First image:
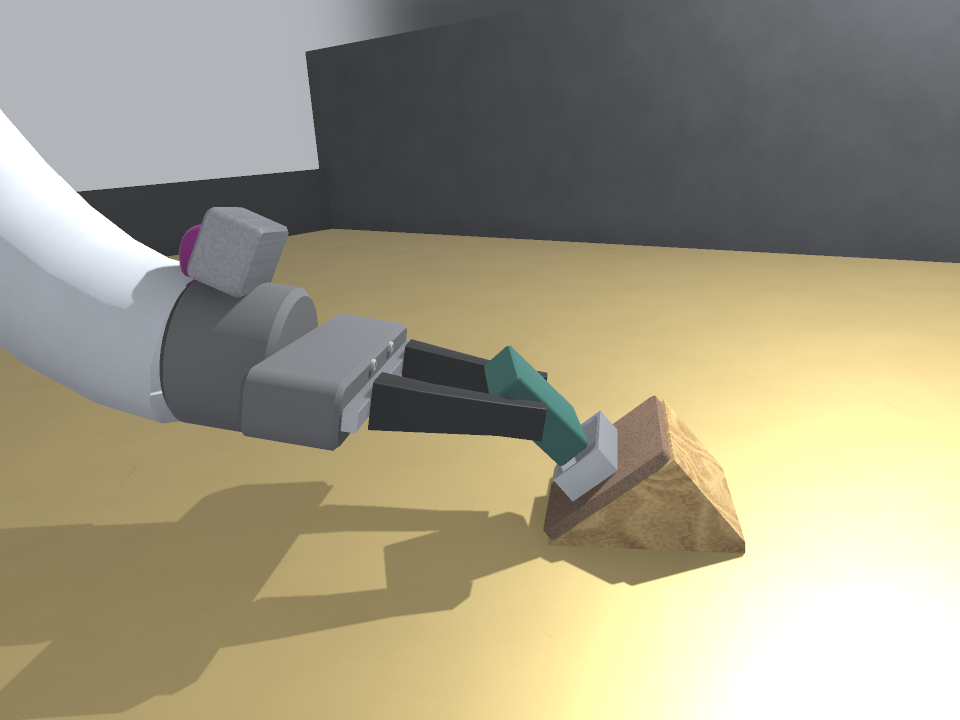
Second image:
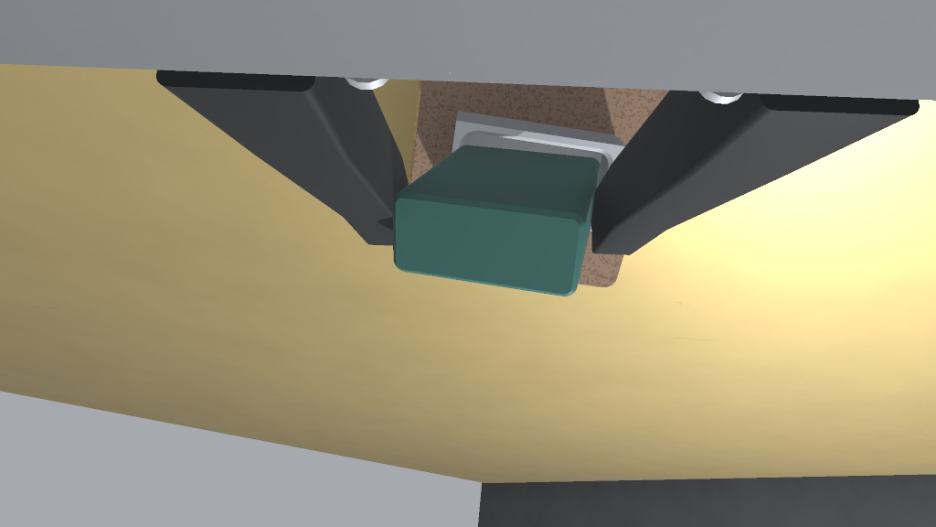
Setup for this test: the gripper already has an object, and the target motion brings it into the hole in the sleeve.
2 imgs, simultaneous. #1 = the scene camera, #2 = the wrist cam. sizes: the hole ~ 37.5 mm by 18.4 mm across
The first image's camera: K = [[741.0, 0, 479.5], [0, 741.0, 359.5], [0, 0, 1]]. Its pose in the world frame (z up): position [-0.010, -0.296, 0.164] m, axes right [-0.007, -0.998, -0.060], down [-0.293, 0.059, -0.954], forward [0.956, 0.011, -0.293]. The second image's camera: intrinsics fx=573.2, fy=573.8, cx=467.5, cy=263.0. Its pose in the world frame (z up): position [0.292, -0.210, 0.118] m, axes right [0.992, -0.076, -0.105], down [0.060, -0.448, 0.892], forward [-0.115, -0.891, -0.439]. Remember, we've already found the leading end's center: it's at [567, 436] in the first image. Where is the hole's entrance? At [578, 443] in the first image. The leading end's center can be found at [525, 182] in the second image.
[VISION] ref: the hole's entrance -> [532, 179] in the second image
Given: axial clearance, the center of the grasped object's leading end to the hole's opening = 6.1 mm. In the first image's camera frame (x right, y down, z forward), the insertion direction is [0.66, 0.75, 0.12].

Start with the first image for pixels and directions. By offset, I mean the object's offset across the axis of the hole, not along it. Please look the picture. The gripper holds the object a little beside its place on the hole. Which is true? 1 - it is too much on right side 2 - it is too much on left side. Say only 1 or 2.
2
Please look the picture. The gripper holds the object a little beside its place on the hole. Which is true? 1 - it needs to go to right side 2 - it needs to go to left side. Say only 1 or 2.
1
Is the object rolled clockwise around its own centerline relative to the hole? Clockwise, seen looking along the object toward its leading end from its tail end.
No
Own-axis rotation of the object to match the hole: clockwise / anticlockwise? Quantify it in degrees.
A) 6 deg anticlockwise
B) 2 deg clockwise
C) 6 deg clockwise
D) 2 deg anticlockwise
C
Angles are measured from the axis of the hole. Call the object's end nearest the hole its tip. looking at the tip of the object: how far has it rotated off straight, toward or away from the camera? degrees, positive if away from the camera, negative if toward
+14°
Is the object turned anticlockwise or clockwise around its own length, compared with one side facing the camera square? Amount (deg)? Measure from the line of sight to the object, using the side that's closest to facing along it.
13 deg clockwise
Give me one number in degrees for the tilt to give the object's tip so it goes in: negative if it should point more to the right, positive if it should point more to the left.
+4°
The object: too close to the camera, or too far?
Too close
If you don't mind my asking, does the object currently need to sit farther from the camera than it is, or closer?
farther
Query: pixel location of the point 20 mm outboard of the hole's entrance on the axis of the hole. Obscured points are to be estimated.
[548, 409]
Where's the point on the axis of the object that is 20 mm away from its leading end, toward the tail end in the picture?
[537, 407]
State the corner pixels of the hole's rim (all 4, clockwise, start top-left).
[564, 438], [595, 415], [593, 449], [558, 473]
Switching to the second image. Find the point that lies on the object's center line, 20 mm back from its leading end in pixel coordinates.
[509, 206]
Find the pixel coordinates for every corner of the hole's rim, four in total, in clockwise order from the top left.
[465, 132], [612, 155], [594, 222], [455, 201]
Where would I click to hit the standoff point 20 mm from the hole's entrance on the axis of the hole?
[539, 205]
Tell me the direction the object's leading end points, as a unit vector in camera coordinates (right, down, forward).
[0.26, -0.38, 0.88]
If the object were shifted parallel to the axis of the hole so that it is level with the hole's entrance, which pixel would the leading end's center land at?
[523, 174]
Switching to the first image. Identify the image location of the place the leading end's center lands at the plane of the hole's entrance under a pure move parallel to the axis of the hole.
[576, 446]
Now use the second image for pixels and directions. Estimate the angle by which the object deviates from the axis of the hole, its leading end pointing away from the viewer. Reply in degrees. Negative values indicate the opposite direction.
+6
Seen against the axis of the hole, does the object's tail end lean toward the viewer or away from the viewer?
Toward
